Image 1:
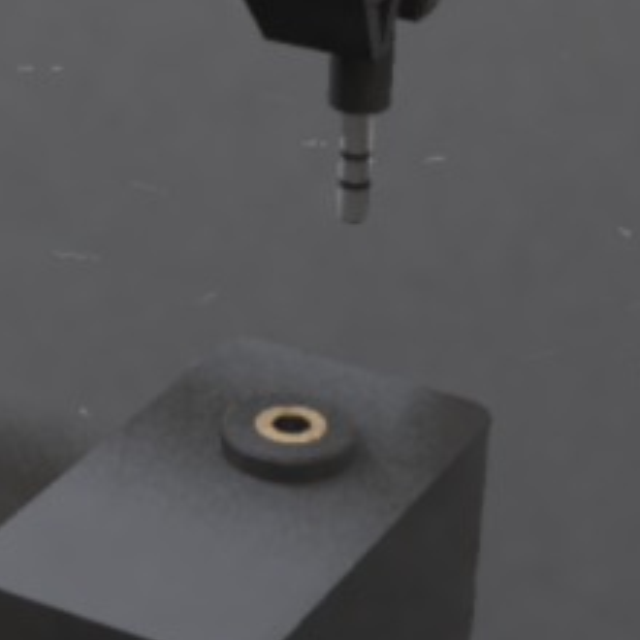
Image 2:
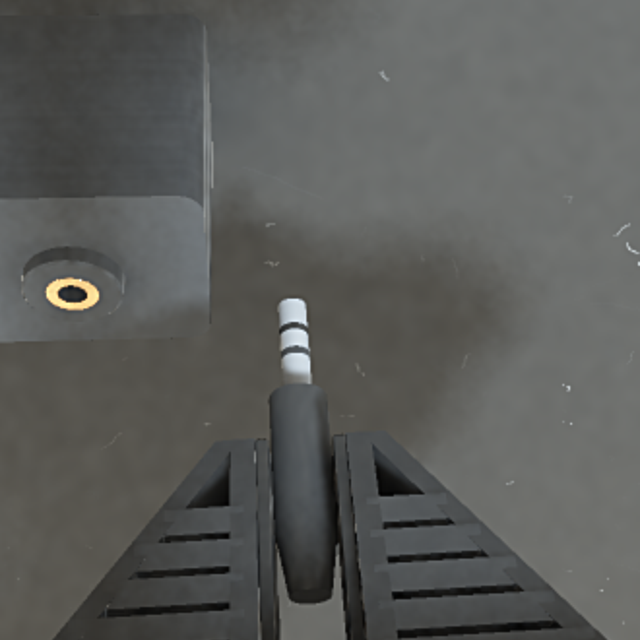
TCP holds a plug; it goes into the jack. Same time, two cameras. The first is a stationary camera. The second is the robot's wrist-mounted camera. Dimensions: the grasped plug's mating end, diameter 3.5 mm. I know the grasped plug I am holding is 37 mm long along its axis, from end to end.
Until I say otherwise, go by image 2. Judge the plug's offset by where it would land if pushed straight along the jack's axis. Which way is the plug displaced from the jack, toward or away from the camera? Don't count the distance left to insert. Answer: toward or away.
toward
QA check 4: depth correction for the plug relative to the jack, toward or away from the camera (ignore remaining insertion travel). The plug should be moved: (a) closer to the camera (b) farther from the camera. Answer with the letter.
b
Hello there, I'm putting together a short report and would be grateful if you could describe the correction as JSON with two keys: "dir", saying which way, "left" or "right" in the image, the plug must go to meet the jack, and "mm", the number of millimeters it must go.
{"dir": "left", "mm": 29}
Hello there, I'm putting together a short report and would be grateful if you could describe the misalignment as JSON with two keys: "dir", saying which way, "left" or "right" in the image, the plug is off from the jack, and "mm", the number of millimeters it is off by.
{"dir": "right", "mm": 29}
